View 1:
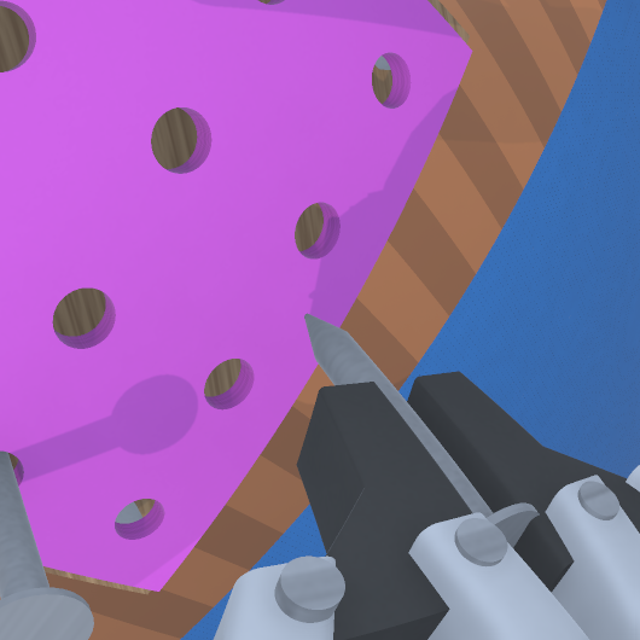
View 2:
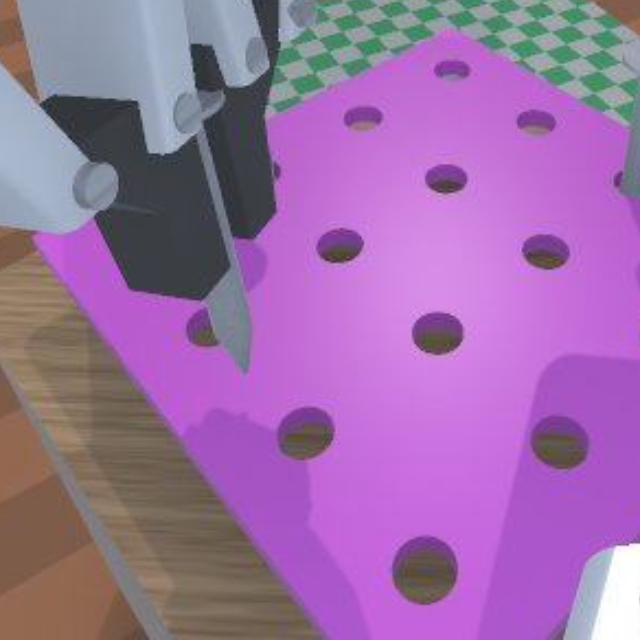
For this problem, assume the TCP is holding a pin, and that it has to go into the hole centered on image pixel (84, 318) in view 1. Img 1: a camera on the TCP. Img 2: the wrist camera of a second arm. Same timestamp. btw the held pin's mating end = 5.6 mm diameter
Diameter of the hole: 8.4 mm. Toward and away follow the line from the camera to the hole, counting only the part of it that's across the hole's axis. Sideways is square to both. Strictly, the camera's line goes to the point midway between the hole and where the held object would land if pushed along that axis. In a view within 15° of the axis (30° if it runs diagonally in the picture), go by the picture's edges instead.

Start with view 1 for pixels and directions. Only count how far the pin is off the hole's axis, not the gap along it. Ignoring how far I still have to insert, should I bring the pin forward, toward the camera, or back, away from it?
I should bring it forward.
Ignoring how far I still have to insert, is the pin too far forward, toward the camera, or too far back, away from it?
It's too far back.
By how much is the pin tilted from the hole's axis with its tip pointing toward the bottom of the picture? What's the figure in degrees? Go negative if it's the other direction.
-12
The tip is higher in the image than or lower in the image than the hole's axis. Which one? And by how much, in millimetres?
19.1 mm higher
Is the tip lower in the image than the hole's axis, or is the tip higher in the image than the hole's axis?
higher
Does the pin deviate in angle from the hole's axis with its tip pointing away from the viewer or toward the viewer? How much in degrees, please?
1° away
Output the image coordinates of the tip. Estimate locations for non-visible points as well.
[306, 316]
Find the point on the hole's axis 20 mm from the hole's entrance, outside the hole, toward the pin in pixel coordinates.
[138, 389]
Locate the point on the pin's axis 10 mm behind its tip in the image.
[338, 354]
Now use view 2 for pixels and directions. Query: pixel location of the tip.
[245, 371]
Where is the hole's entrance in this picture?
[339, 245]
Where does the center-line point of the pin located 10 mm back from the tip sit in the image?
[231, 319]
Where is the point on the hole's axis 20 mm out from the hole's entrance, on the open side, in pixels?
[330, 160]
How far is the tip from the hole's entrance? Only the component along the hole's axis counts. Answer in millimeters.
4.6 mm
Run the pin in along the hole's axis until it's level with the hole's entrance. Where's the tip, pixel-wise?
[250, 390]
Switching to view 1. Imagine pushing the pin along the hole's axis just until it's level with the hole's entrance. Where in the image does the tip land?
[289, 305]
